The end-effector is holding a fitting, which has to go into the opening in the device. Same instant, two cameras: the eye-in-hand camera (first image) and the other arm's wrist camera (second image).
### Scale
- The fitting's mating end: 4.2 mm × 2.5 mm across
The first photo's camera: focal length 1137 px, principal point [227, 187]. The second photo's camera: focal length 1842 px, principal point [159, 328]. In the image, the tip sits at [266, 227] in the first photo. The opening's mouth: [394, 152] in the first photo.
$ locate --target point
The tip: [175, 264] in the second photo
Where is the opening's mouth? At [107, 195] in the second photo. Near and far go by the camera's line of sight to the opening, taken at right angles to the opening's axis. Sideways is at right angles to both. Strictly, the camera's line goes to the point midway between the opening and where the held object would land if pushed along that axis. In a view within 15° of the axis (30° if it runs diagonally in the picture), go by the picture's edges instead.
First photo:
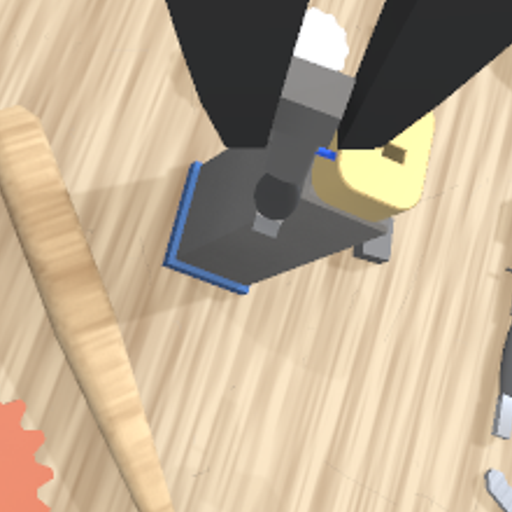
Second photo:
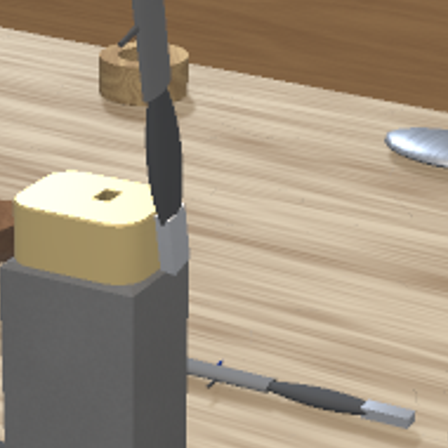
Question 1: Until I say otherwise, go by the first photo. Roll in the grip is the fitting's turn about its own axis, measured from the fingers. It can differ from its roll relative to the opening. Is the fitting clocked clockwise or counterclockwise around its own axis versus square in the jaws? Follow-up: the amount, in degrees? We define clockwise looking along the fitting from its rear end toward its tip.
Can't tell exactly from this view: somewhere between 46.0 degrees clockwise and 16.0 degrees clockwise. A closer look or another angle would help.
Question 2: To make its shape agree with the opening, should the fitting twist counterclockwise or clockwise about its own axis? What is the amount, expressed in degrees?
Can't tell exactly from this view: somewhere between 4.0 degrees clockwise and 26.0 degrees counterclockwise. I'd look again from closer, or from another side.
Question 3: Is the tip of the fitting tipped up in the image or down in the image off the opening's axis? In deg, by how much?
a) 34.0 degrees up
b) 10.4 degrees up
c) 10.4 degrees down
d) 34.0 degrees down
c
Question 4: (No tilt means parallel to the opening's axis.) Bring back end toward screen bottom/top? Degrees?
Toward screen bottom, 10.4°
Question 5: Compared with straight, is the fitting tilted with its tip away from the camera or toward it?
It's tilted with its tip away from the camera.
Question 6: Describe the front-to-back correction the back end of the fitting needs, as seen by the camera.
Leaning away from the camera
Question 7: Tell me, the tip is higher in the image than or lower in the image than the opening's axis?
Lower
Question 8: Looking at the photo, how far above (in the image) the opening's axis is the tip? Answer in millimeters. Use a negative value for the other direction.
-2.2
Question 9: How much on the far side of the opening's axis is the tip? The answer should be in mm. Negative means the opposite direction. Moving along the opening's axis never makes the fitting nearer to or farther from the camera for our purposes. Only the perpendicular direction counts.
-31.8
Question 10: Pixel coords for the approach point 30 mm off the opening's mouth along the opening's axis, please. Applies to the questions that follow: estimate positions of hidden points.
[494, 103]
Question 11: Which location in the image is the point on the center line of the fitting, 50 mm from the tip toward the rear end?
[297, 136]
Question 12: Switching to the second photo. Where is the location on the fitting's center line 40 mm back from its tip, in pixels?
[152, 44]
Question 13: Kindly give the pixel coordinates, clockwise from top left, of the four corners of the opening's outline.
[92, 198], [106, 189], [122, 192], [108, 201]
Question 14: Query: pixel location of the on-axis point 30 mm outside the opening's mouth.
[106, 12]
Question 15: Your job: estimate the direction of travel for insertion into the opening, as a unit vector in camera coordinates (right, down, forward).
[-0.01, 0.90, 0.43]
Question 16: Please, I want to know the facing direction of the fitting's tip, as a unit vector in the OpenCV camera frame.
[0.08, 0.69, 0.72]
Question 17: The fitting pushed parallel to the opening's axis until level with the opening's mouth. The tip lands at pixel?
[175, 270]
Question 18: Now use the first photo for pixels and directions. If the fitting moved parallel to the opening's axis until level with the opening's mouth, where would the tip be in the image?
[263, 228]
